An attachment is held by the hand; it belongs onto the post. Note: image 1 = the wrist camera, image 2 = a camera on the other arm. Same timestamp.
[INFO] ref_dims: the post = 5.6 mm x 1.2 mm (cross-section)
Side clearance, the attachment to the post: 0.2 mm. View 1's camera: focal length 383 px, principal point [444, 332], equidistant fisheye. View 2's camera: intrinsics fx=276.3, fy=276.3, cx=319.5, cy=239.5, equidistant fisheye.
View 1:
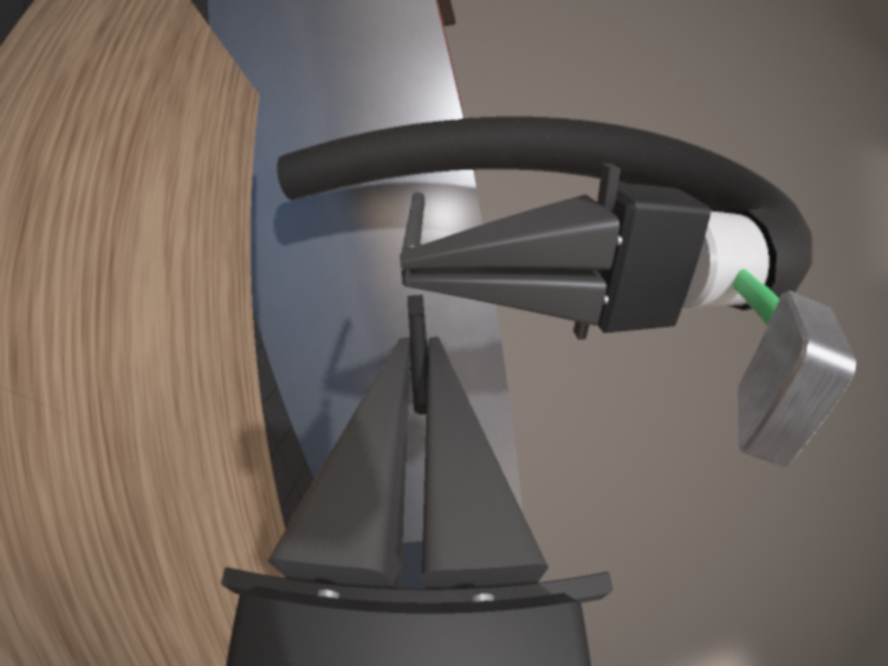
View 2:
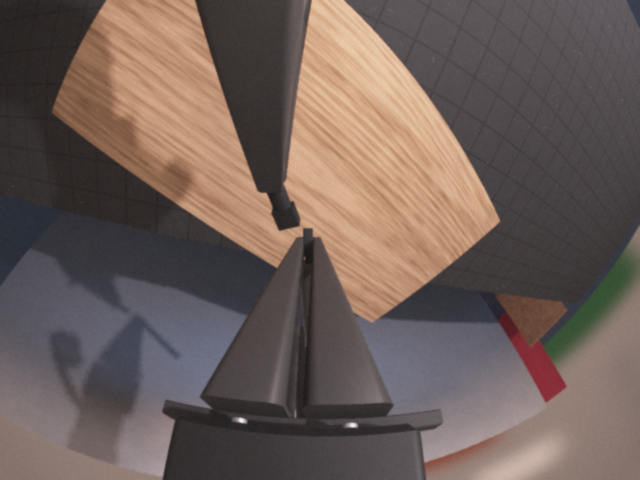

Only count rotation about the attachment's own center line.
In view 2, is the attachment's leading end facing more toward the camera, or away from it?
Away

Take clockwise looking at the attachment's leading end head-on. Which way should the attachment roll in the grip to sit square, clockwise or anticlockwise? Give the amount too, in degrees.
Clockwise, 1 degree
